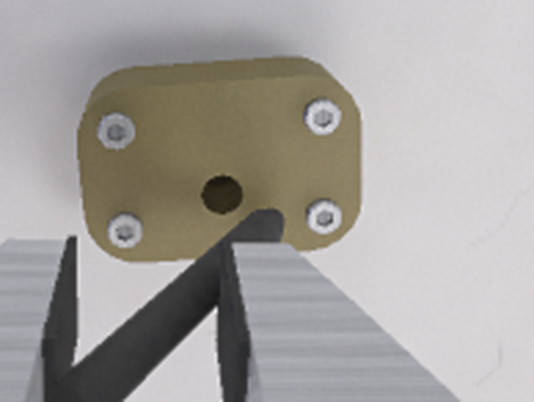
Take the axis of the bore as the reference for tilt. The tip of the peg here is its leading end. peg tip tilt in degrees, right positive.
32
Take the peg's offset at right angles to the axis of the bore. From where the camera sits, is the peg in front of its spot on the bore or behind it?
behind
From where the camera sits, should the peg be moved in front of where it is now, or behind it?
in front
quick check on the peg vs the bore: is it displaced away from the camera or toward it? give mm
away from the camera, 4.1 mm
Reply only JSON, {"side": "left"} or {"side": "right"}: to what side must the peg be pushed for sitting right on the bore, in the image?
{"side": "left"}
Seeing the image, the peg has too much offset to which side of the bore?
The right
